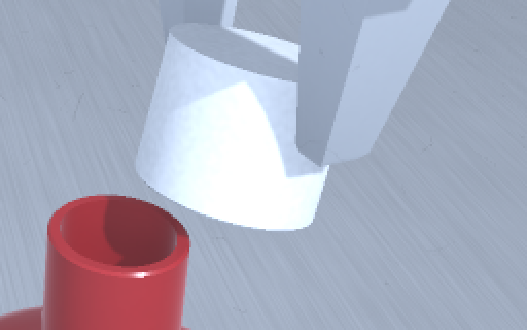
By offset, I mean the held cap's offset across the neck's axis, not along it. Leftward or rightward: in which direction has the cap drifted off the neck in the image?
Rightward
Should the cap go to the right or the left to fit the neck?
It should go to the left.
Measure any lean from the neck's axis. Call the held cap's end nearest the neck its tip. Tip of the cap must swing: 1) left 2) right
2
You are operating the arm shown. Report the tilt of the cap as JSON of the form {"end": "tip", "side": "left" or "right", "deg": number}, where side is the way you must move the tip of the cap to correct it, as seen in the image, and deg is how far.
{"end": "tip", "side": "right", "deg": 9}
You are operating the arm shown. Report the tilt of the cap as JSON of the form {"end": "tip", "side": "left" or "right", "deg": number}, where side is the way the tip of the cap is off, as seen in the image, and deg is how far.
{"end": "tip", "side": "left", "deg": 9}
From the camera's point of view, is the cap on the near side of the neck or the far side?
The far side.
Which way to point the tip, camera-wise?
Away from the camera.
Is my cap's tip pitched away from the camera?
No.
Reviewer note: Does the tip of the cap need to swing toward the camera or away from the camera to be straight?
The tip needs to swing 12° away from the camera.
